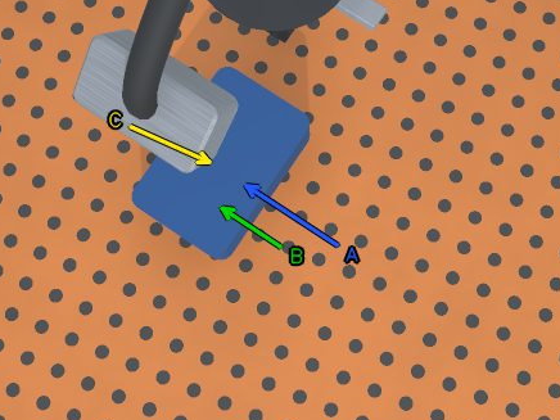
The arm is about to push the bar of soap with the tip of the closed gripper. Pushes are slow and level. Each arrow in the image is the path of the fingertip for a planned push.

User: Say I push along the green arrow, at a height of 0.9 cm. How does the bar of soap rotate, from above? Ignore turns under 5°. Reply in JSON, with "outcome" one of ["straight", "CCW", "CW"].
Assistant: {"outcome": "CW"}
